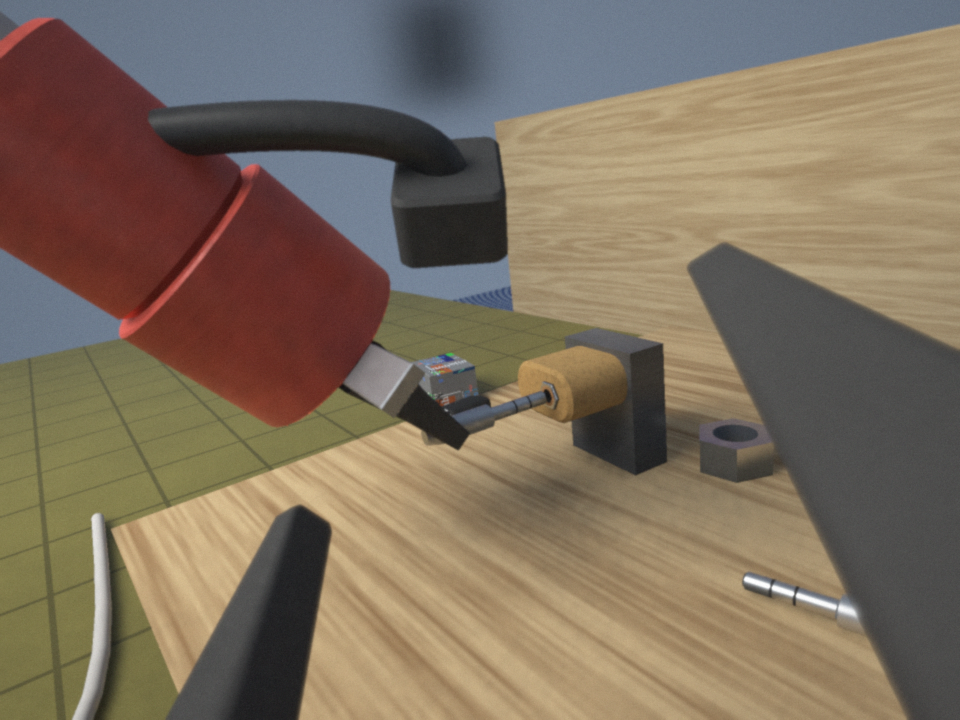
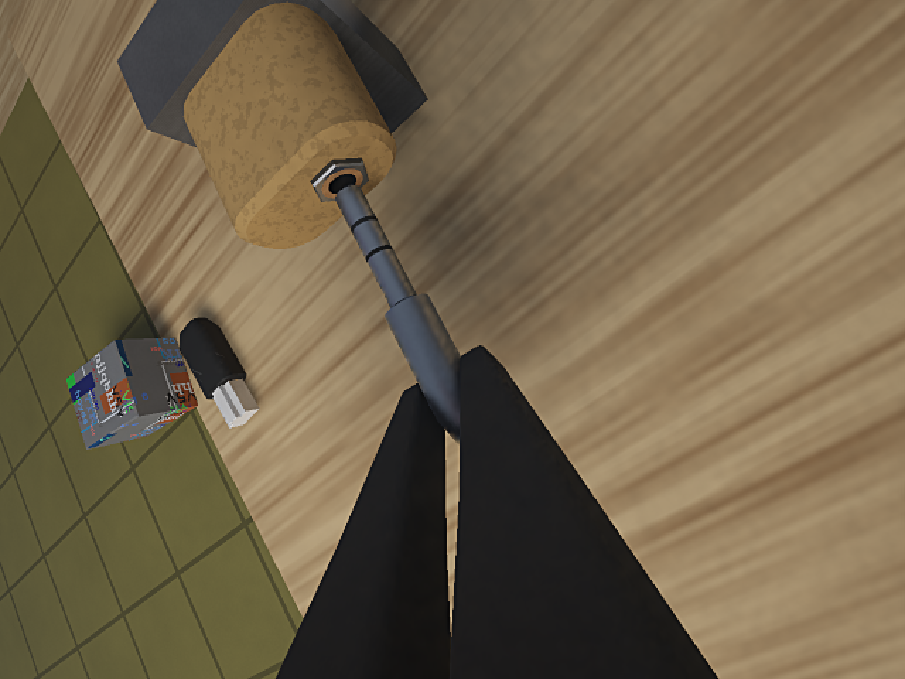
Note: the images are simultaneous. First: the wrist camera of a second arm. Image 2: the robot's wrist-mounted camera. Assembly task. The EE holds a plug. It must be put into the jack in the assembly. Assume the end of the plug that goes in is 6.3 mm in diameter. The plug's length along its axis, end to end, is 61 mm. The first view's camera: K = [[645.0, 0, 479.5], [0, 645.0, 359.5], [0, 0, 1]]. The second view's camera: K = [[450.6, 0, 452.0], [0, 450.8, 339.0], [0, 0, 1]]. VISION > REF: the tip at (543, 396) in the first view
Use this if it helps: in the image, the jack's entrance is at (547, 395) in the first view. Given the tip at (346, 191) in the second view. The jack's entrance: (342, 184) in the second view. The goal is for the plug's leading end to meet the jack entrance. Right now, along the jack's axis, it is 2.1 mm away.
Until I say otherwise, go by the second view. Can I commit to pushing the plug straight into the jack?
Yes. It's lined up and straight, so guide it straight in.
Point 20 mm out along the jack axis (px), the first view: (511, 407)
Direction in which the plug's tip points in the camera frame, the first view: [0.86, -0.25, 0.44]
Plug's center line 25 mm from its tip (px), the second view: (396, 286)
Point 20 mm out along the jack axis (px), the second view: (381, 258)
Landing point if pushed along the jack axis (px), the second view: (342, 183)
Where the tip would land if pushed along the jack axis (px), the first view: (547, 395)
